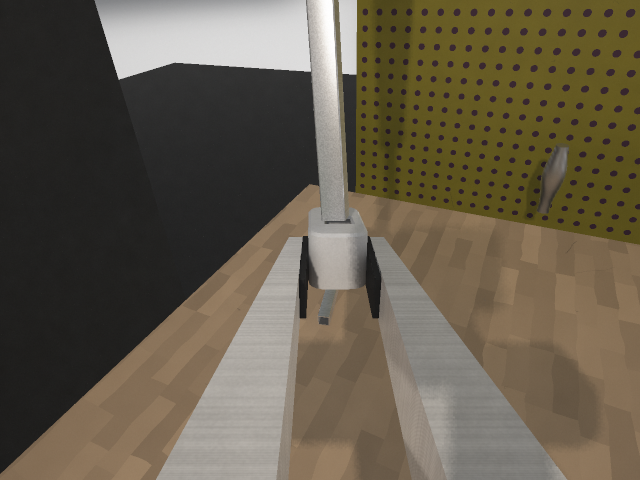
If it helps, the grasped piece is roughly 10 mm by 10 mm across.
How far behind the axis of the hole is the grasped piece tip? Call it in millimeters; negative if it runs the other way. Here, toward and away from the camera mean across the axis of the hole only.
-3
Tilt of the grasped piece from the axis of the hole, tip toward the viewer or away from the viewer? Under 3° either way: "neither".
neither
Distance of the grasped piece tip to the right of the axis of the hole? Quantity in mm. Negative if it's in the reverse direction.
-1
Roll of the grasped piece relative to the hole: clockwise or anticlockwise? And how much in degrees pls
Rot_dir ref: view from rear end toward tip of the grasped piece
15° clockwise
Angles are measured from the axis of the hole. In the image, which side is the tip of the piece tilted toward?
Right
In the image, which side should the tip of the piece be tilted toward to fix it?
Left
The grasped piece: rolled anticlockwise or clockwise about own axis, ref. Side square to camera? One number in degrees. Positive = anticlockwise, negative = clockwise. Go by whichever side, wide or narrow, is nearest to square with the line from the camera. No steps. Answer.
-12
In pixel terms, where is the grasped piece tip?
(335, 217)
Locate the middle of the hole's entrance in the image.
(338, 219)
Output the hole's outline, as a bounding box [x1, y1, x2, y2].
[325, 216, 352, 223]
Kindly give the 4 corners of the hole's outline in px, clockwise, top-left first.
(325, 216), (349, 216), (352, 223), (326, 223)
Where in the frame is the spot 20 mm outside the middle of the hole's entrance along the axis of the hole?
(339, 172)
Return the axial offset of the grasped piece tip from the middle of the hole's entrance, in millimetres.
2
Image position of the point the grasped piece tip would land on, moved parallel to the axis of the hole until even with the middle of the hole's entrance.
(335, 221)
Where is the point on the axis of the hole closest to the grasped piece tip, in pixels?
(338, 215)
